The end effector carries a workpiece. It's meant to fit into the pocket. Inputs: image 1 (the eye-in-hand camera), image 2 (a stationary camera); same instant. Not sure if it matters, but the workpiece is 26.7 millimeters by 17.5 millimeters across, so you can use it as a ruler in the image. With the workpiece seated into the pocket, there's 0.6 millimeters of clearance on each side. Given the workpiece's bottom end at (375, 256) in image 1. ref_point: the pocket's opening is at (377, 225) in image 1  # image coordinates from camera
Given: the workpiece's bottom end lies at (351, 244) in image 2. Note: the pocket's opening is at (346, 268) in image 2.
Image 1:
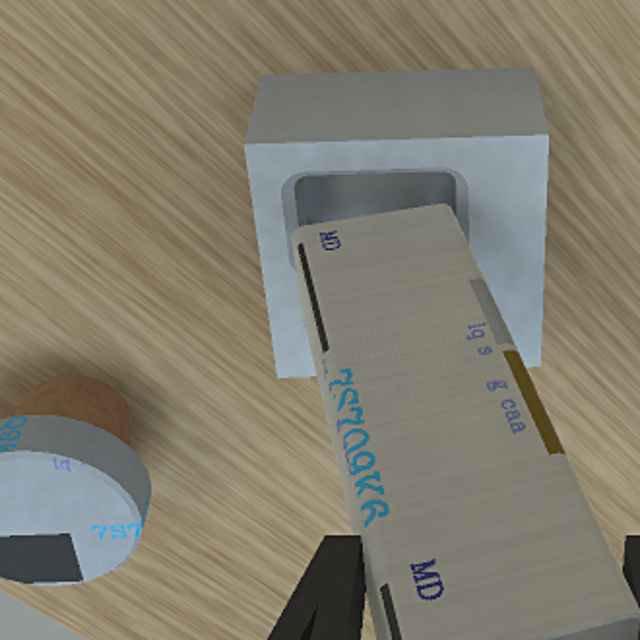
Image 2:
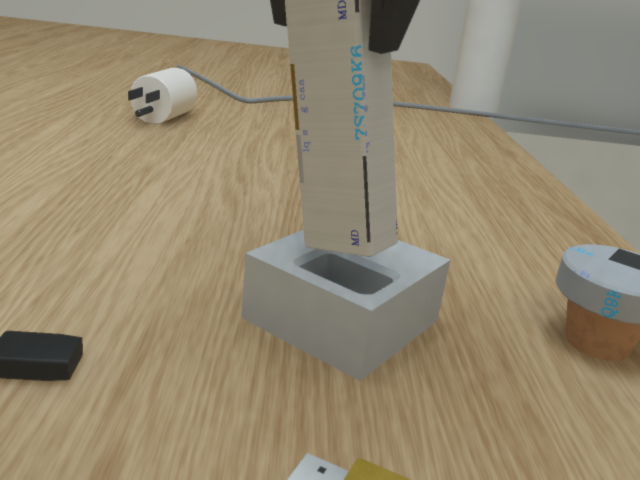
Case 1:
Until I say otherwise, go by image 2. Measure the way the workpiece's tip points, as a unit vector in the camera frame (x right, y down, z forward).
[0.07, 0.96, 0.28]
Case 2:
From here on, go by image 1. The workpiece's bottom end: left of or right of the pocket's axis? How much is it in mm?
left, 0.1 mm
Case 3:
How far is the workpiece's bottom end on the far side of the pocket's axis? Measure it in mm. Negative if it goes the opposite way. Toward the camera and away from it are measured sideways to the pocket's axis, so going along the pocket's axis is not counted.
+0.5
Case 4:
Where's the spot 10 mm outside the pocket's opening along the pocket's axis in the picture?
(375, 259)
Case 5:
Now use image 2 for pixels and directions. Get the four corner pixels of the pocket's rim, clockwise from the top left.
(296, 262), (329, 246), (397, 274), (366, 293)
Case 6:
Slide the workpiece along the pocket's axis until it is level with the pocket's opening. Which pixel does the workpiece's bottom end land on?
(347, 268)
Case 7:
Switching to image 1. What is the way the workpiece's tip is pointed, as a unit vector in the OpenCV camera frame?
[-0.29, -0.52, 0.80]
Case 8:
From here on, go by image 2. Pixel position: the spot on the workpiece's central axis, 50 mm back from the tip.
(341, 86)
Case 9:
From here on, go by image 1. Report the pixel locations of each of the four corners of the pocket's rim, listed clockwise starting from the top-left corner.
(291, 182), (456, 177), (458, 265), (301, 270)
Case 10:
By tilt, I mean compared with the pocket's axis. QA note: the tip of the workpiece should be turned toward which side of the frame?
Right
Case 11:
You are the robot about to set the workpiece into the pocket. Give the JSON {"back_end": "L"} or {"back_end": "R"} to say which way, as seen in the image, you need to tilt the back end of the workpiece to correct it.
{"back_end": "L"}
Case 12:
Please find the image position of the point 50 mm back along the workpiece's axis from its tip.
(451, 477)
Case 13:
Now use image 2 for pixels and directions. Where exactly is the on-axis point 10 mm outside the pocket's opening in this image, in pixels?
(350, 240)
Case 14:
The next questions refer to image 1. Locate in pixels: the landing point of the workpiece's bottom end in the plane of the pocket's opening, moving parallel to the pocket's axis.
(376, 227)
